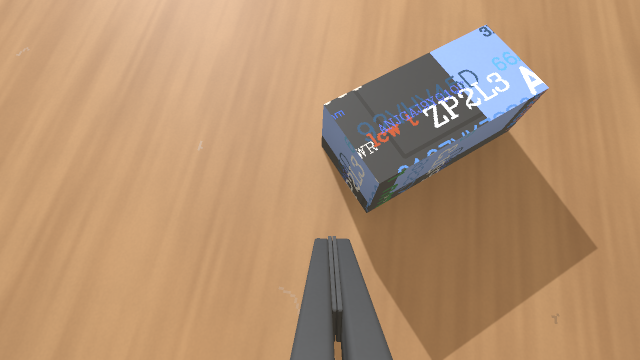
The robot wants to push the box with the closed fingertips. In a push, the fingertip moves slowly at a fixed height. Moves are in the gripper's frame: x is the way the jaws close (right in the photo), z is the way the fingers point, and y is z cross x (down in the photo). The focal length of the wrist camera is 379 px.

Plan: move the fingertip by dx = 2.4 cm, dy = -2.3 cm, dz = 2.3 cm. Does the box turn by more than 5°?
No.

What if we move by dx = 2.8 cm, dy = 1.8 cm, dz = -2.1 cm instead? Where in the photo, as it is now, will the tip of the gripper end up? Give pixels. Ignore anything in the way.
(441, 354)
